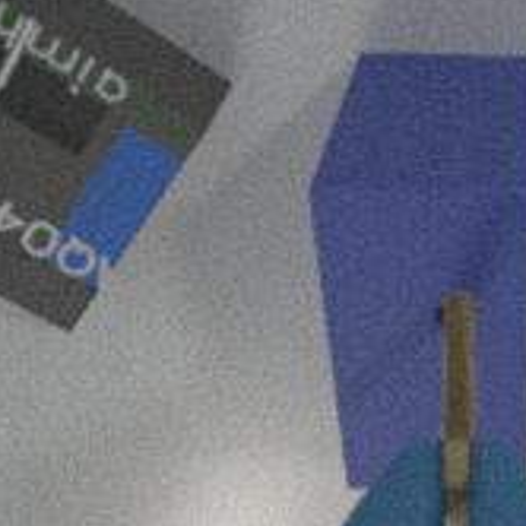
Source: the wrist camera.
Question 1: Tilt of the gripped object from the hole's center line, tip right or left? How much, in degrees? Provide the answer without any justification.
Left, 4 degrees

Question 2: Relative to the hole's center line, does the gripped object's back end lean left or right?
Right

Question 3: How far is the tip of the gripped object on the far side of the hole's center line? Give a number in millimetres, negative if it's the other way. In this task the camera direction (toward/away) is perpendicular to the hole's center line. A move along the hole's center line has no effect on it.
-3.4

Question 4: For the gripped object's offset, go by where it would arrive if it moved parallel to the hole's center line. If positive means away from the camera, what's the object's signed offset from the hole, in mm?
-3.4 mm

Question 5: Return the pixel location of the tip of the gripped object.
(459, 302)

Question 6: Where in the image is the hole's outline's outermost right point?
(469, 320)

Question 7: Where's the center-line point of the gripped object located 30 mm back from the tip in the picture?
(459, 457)

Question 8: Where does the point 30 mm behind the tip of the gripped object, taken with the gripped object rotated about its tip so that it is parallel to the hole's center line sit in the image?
(438, 456)

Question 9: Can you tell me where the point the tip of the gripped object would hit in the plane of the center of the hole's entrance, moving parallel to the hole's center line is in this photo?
(460, 298)
